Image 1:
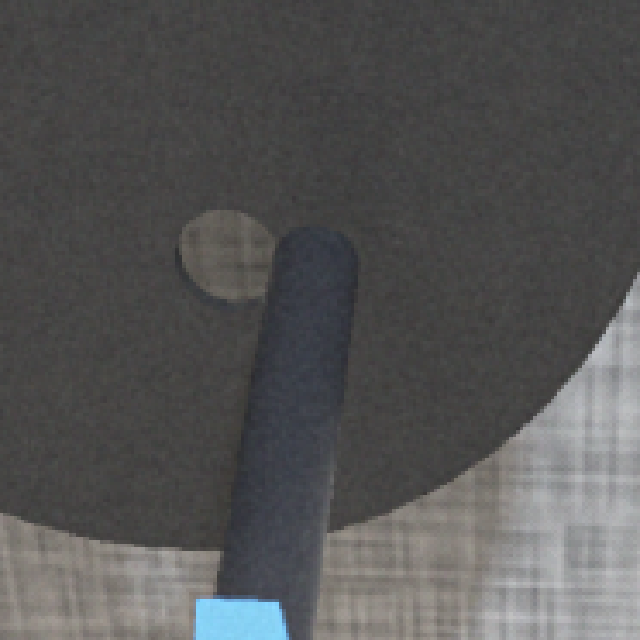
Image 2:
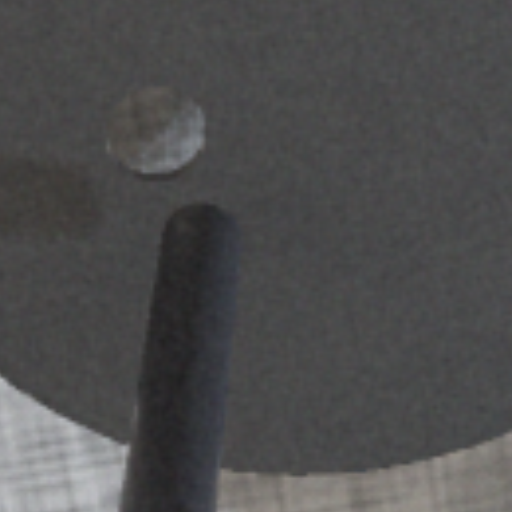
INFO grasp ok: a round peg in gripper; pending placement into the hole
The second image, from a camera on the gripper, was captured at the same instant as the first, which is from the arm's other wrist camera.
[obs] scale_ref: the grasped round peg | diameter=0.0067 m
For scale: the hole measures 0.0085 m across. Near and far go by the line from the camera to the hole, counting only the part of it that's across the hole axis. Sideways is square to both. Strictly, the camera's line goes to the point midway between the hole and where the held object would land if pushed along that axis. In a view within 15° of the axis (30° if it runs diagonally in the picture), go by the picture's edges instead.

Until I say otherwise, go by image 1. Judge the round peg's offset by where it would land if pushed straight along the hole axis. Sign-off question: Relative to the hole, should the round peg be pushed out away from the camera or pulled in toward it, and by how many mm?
Out away from the camera, 5 mm
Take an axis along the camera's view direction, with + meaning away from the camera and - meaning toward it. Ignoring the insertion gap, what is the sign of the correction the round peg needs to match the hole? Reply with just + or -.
+
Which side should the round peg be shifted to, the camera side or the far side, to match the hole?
The far side, 5 mm.
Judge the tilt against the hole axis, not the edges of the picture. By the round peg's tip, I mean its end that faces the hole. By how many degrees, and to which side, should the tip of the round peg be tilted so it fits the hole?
7° to the right
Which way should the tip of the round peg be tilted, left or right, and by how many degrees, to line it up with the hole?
Right, 7 degrees
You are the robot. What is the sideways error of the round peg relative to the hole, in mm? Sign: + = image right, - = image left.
+6 mm
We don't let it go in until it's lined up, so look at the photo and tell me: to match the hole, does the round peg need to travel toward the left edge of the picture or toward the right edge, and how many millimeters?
Toward the left edge, 6 mm
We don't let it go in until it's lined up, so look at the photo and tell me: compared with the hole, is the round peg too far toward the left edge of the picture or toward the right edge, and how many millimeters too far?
Toward the right edge, 6 mm
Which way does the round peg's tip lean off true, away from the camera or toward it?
Toward
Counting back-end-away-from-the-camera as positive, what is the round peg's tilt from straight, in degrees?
6 degrees
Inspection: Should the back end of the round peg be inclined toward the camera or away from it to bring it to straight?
The back end should be inclined 6° toward the camera.
